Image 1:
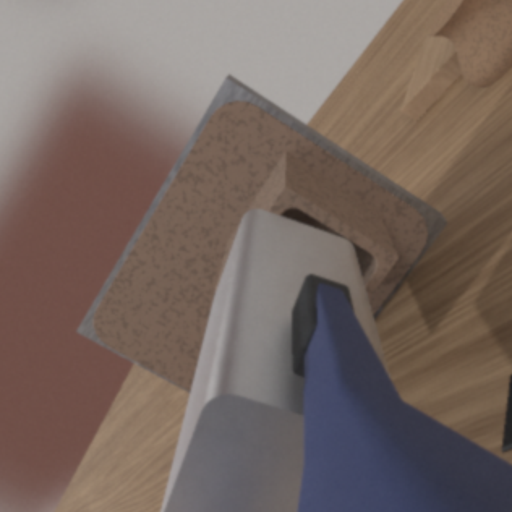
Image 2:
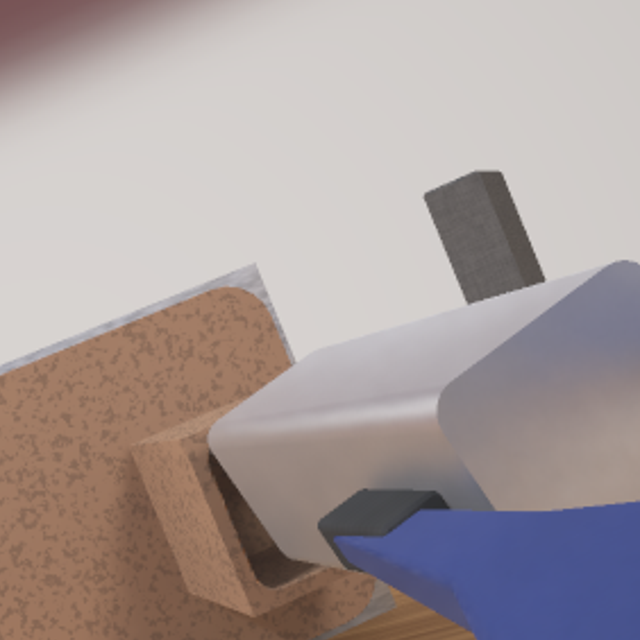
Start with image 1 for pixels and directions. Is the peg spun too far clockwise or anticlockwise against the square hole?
anticlockwise
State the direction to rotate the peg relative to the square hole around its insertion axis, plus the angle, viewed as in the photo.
clockwise, 13°
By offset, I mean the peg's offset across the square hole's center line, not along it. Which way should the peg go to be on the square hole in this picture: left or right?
right
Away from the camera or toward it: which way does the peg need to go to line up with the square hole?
away
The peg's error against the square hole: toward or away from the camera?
Toward
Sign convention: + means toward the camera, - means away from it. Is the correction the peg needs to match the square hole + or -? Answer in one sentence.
The correction is -.
